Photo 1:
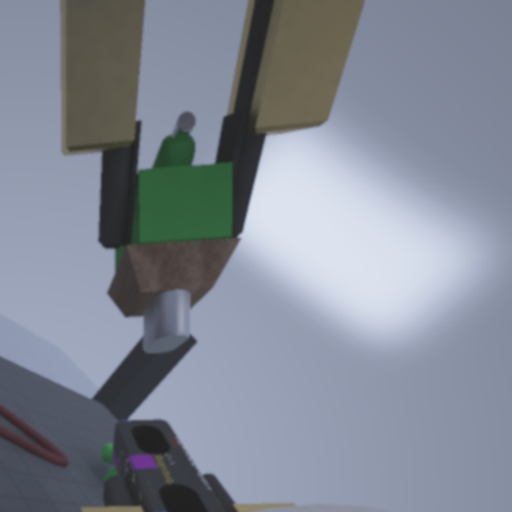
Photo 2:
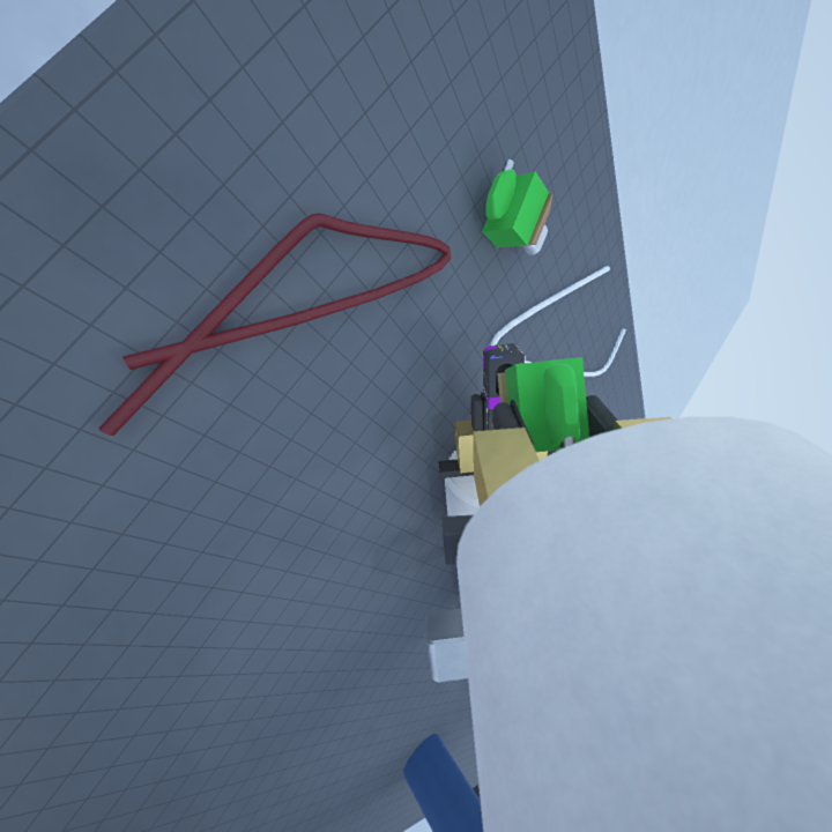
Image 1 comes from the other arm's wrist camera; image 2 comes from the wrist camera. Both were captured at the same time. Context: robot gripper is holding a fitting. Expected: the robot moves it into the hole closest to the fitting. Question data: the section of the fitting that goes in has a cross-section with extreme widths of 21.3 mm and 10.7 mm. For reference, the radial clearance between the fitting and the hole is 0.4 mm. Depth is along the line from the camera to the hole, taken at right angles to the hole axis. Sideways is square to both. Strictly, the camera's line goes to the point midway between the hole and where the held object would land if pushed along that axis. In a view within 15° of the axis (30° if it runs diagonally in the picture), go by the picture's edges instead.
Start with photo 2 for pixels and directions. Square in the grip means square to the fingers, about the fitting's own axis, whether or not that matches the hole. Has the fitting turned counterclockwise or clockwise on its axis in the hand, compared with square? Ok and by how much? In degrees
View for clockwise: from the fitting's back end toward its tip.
counterclockwise, 1°

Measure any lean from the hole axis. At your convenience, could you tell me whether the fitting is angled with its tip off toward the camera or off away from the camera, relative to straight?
Away

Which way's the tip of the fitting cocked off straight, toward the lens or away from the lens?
Away

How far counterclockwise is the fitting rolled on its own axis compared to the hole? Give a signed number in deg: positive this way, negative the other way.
-1

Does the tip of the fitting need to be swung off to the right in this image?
Yes.

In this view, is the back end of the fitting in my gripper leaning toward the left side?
No

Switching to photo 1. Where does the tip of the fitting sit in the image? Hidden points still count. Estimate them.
(165, 344)

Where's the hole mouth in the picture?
(149, 439)

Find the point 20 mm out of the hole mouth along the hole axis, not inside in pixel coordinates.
(159, 387)

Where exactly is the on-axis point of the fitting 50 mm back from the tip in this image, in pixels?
(164, 180)

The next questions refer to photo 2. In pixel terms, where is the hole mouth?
(505, 380)

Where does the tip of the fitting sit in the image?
(522, 406)

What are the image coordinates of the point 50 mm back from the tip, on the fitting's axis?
(561, 405)

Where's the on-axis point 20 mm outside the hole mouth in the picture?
(514, 396)

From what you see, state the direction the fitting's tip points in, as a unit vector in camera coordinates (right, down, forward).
[0.05, -0.02, 1.00]

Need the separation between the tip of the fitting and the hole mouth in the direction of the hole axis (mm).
33.7 mm

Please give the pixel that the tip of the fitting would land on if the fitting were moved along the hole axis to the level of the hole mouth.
(505, 377)

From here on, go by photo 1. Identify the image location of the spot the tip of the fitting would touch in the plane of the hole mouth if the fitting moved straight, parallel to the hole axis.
(148, 436)
